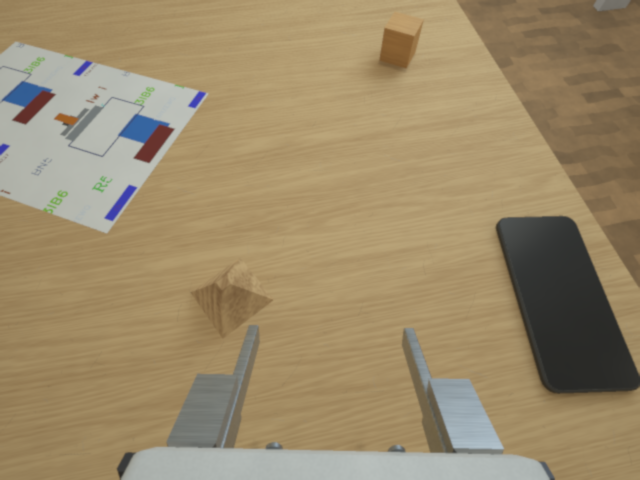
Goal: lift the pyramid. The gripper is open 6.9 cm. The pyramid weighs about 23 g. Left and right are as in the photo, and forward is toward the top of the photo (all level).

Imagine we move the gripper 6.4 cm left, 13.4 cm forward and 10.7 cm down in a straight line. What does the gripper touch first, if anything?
Nothing
